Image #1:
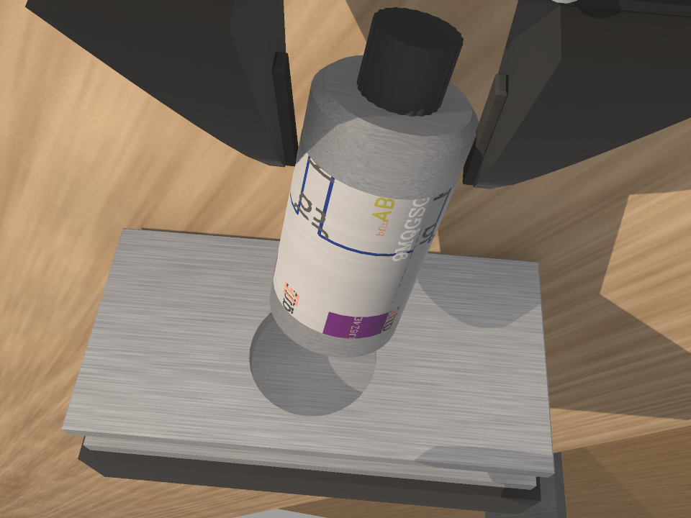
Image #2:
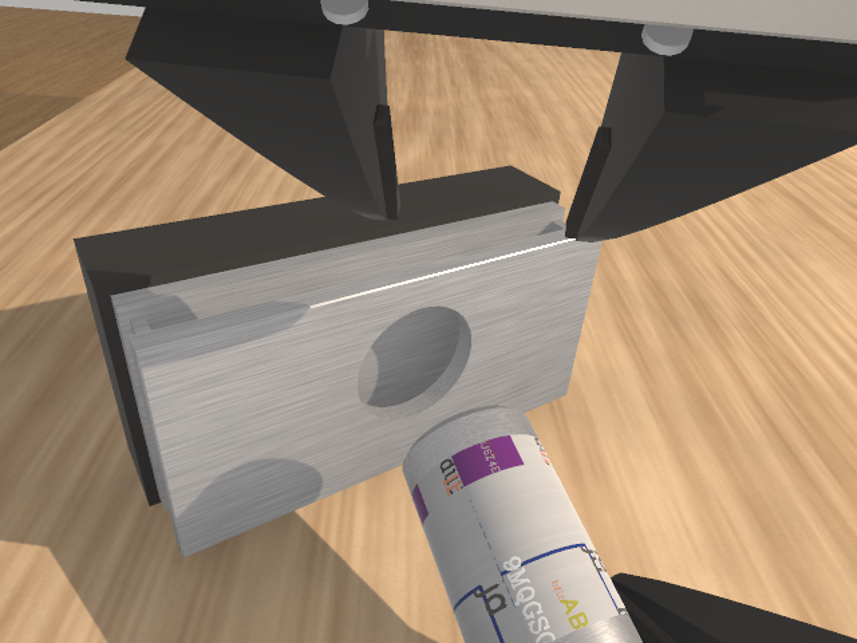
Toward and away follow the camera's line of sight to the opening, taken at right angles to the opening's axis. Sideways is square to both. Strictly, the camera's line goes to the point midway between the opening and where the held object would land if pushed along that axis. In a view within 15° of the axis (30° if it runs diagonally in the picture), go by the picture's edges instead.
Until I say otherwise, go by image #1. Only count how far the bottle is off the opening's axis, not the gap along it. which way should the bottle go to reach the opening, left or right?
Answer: left
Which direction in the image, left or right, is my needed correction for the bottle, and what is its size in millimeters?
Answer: Left, 5.5 mm
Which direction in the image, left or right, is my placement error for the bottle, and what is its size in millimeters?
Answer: Right, 5.5 mm
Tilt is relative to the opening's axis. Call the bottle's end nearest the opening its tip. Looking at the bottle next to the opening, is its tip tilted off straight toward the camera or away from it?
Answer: Its tip is tilted off toward the camera.
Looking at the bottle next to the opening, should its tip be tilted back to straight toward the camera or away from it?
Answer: Its tip should be tilted back away from the camera.
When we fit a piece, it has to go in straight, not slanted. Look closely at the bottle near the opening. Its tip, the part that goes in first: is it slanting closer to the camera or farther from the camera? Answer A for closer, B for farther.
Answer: A
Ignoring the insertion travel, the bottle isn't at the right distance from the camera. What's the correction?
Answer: Move it farther from the camera.
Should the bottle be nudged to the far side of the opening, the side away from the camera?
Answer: Yes
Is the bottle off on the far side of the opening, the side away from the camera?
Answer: No
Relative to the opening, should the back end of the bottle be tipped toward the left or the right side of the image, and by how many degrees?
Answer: Toward the left side, 12 degrees
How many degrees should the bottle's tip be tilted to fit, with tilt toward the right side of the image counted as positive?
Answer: 12°
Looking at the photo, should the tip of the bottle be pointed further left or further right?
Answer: It should be pointed further right.
